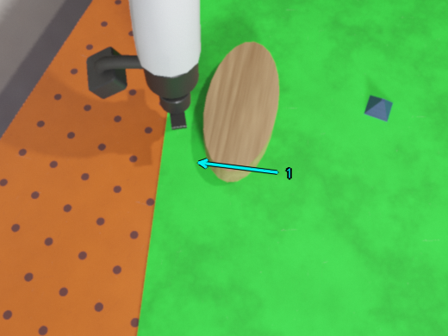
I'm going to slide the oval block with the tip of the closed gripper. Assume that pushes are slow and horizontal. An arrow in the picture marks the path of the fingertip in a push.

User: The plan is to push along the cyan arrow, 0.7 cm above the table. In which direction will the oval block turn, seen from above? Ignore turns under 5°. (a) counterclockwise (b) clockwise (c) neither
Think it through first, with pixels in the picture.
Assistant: The push goes from (276, 172) to (199, 162).
In the picture, it goes mostly left.
The center of mass is at (241, 109).
The push's line passes below the center of mass.
Pushing left, below the center of mass, turns it clockwise.
Answer: b
